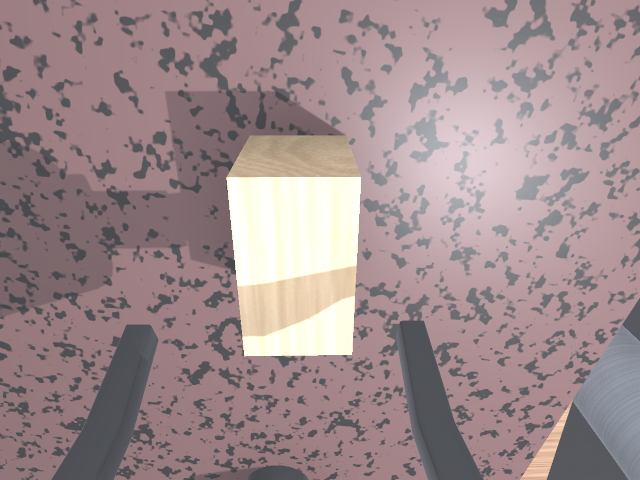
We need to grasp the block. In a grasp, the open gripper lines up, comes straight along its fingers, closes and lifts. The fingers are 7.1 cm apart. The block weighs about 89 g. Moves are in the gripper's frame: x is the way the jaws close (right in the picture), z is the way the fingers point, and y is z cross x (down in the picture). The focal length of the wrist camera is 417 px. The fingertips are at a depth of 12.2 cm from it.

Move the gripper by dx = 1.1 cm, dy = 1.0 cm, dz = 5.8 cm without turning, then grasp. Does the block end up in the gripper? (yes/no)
yes
